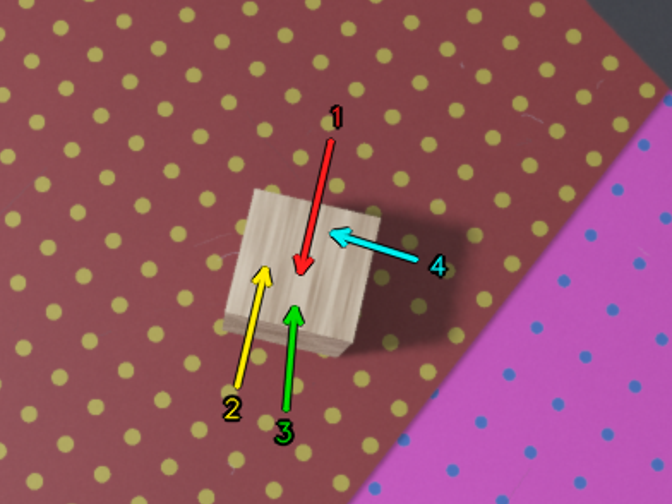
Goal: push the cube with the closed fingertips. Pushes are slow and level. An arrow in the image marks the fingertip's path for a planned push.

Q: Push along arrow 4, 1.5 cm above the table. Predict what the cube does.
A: It slides, and turns counterclockwise by about 35° (seen from above).
